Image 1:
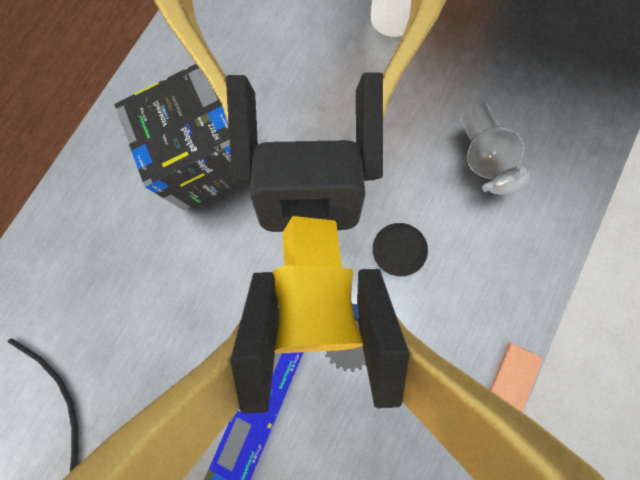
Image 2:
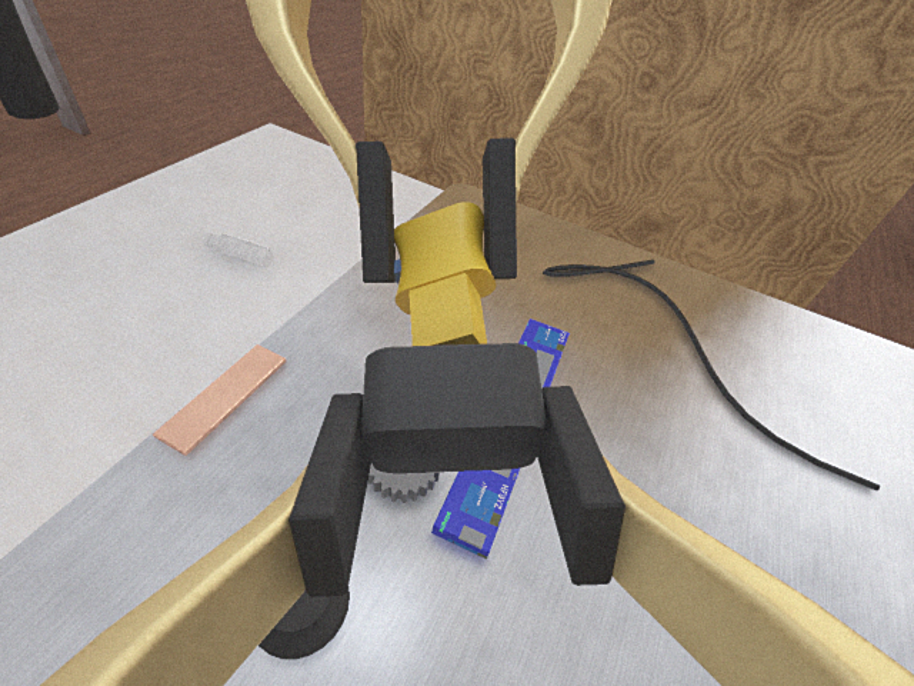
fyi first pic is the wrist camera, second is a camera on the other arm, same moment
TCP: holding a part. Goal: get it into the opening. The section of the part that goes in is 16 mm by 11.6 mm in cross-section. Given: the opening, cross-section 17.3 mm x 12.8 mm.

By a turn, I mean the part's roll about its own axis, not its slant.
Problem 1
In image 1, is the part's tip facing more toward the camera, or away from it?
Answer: Away

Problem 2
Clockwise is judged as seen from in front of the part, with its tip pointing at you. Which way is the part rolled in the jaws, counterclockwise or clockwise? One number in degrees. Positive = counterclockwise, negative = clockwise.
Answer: 21.3

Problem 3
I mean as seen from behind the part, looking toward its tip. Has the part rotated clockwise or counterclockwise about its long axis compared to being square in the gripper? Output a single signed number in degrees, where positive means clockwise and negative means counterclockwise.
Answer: 21.3

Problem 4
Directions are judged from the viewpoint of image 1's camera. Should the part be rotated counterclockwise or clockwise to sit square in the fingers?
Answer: Counterclockwise
